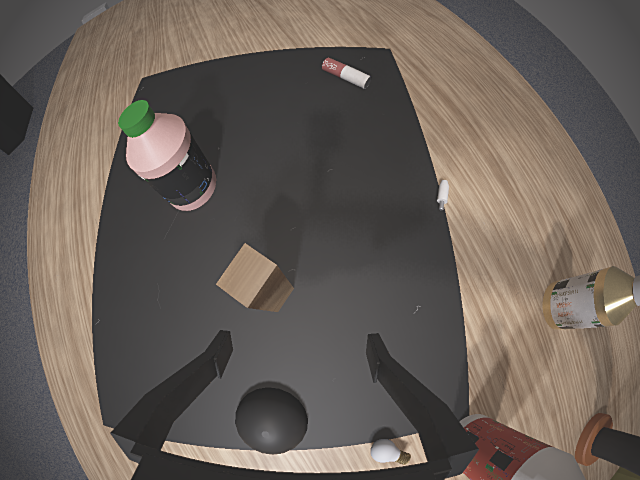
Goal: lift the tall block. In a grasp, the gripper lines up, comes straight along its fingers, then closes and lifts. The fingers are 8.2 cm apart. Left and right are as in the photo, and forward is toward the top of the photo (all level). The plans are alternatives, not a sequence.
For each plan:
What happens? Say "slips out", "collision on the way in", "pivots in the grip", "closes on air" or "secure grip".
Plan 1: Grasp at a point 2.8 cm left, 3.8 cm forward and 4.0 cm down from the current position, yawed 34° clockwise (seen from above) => secure grip
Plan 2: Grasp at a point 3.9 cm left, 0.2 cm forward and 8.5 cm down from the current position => closes on air
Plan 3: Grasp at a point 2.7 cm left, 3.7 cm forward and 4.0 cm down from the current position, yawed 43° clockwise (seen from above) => secure grip
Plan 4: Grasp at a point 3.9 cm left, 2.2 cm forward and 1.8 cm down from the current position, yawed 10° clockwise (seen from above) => slips out
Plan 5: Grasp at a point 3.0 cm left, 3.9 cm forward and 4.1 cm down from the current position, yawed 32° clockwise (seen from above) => secure grip
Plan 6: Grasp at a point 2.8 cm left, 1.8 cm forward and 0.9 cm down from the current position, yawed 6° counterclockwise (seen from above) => slips out
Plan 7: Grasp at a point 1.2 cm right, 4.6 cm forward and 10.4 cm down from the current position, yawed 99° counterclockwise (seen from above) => collision on the way in
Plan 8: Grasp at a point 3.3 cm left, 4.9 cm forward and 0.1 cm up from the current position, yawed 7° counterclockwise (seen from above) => secure grip
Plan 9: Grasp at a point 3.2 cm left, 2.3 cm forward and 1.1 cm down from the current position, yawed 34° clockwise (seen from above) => secure grip
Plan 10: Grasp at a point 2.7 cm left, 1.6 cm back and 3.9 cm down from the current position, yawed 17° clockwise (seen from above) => closes on air
